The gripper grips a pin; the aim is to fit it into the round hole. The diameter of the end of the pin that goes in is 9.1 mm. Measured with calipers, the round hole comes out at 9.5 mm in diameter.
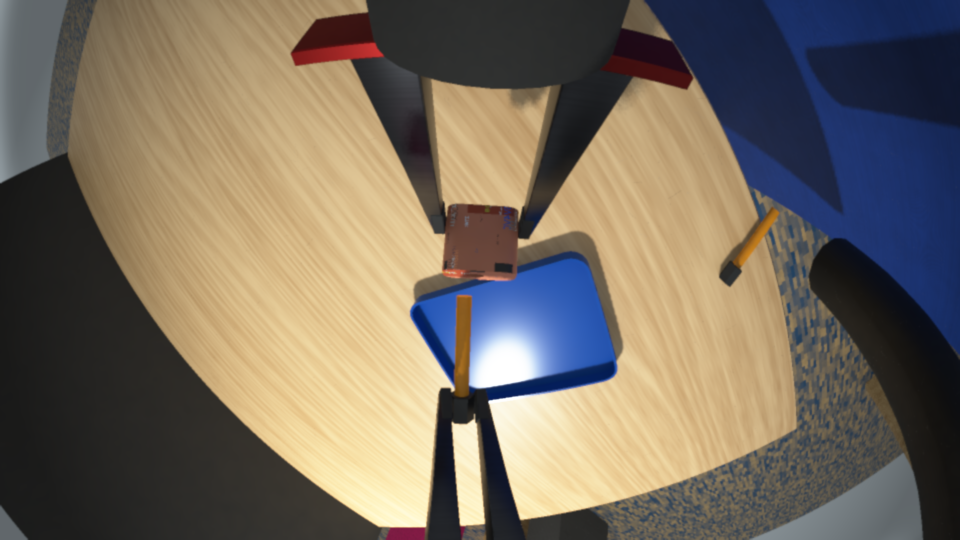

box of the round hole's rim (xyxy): [467, 273, 483, 277]
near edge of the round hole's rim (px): (475, 274)
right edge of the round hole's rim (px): (483, 276)
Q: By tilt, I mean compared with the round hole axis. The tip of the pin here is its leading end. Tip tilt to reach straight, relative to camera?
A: 16° away from the camera.
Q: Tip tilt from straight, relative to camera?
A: 16° toward the camera.
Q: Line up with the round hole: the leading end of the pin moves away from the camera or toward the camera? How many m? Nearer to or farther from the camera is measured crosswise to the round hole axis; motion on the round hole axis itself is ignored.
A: Can't tell exactly from this view: probably between 0.020 m toward and 0.007 m toward. I'd look again from closer, or from another side.
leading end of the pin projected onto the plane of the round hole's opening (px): (465, 278)
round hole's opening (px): (475, 275)
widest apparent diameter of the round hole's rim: 17 px
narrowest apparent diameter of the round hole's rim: 3 px
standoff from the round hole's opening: 0.010 m
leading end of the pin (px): (464, 296)
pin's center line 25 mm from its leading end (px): (463, 337)
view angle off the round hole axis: 79 degrees
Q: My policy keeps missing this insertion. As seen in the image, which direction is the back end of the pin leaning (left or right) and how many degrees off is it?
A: Right, 2 degrees
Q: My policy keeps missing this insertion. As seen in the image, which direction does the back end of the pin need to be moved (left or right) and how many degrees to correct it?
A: Left, 2 degrees
